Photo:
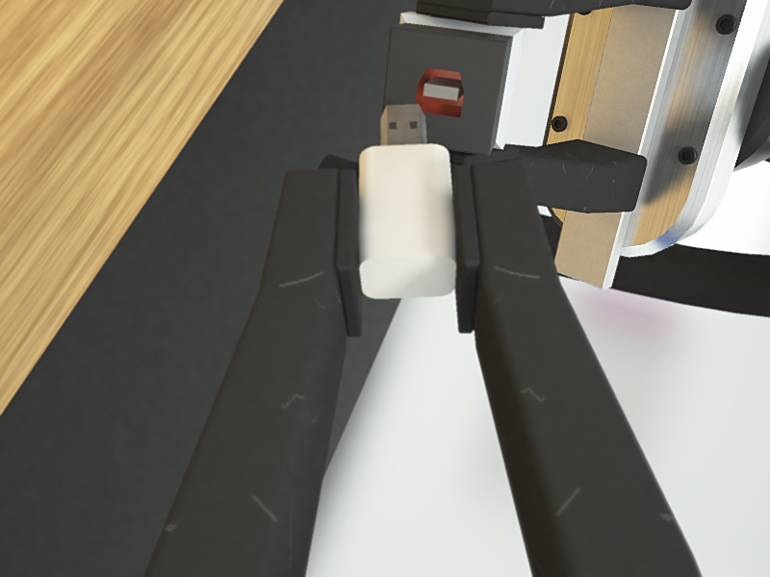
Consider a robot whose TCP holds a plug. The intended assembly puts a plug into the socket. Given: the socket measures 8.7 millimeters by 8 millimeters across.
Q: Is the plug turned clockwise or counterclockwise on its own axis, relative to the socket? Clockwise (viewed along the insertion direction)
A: Counterclockwise
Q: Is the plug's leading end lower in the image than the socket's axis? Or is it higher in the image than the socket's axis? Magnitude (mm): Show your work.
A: Tip at x=403, y=119, socket at x=440, y=92
Gap along the axis ≈ 5.5 mm
Pushed straight in, it lands at x=409, y=114
Its miss has a component of 23.4 px down in the image
Scale that way ≈ 5.52 px/mm
Offset = 23.4 / 5.52 = 4.2 mm
=> 4.2 mm lower
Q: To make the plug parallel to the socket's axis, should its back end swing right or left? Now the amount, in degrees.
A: 13° left
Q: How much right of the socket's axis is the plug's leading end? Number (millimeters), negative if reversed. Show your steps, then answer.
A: Tip at x=403, y=119, socket at x=440, y=92
Gap along the axis ≈ 5.5 mm
Pushed straight in, it lands at x=409, y=114
Its miss has a component of 30.1 px left
Scale that way ≈ 5.31 px/mm
Offset = 30.1 / 5.31 = 5.7 mm
=> -5.7
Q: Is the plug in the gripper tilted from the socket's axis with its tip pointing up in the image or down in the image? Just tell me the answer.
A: Up
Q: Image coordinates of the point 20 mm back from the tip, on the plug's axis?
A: x=405, y=201
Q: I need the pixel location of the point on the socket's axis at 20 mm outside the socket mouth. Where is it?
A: x=417, y=110
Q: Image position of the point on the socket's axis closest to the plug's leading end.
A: x=434, y=96
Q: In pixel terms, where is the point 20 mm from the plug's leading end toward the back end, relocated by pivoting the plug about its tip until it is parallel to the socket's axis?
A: x=374, y=142
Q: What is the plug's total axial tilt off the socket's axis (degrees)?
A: 34
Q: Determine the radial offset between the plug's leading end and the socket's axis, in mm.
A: 7.1
